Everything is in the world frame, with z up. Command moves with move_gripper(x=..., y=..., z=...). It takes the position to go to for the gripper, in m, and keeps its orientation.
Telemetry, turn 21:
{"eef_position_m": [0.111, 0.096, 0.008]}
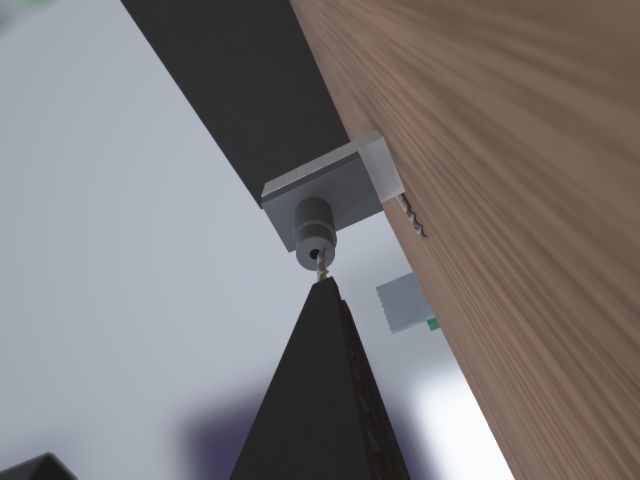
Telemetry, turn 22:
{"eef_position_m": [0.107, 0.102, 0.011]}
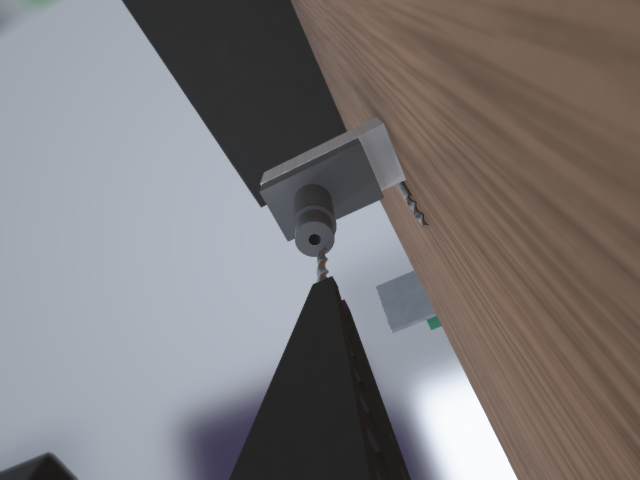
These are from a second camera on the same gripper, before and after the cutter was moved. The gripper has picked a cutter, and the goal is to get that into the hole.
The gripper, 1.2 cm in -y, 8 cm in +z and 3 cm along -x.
move_gripper(x=0.077, y=0.090, z=0.091)
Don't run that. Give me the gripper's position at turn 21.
[0.111, 0.096, 0.008]
